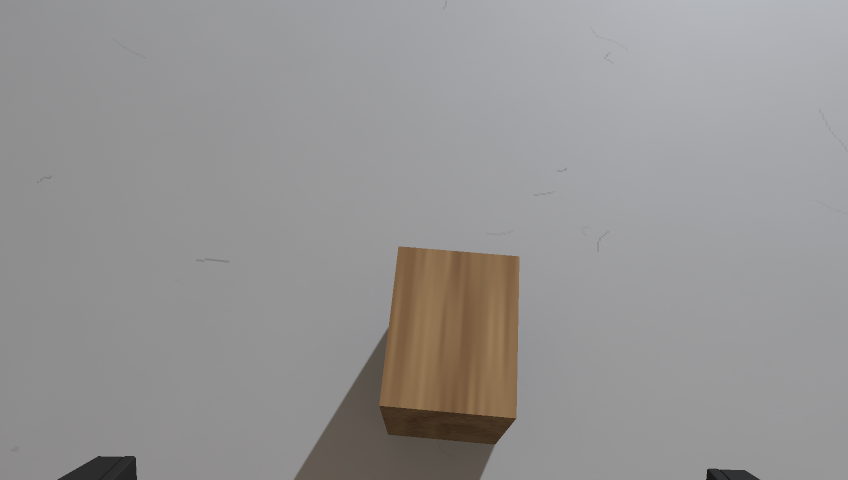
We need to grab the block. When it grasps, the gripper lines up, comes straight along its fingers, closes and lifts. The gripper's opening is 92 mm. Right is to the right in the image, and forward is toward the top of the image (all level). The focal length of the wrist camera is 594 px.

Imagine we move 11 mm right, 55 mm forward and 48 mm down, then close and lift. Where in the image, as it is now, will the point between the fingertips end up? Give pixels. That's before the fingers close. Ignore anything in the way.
(459, 279)

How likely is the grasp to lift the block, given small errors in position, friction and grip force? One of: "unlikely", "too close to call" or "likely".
likely

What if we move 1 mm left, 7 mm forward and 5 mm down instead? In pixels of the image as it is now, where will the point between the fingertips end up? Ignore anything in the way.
(414, 435)

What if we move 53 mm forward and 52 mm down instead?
(420, 292)

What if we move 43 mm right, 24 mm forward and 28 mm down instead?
(613, 375)
